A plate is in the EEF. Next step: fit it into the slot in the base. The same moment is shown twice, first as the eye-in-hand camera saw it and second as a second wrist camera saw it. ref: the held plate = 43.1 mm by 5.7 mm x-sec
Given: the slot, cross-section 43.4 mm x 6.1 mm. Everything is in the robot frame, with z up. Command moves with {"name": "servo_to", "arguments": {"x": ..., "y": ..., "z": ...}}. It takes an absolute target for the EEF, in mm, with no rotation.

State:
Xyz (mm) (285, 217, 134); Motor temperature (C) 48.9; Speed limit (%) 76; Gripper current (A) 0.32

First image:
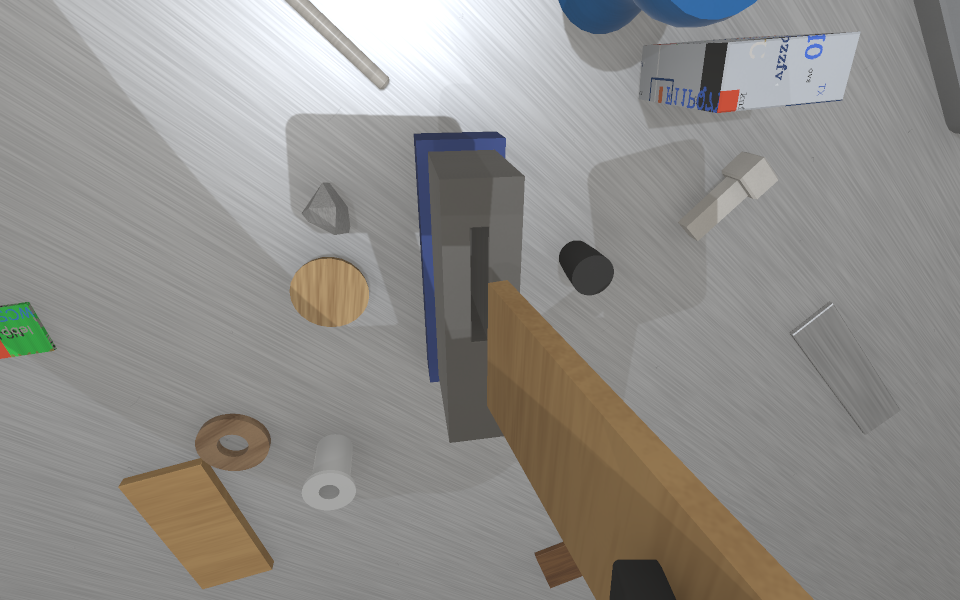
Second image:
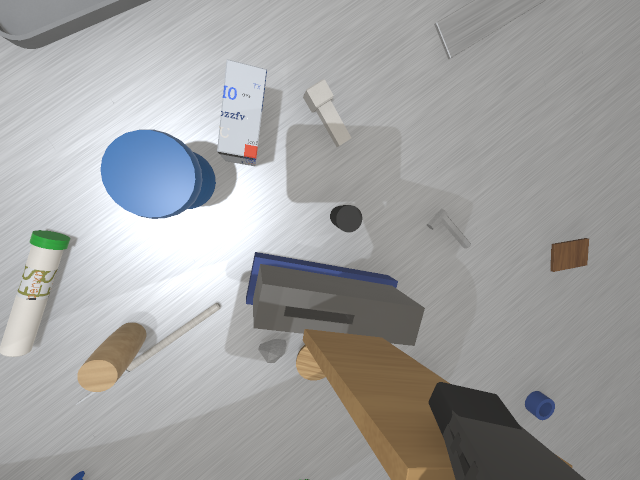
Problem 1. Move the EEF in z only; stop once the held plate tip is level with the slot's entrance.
{"name": "servo_to", "arguments": {"x": 285, "y": 217, "z": 106}}
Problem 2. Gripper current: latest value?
0.32 A
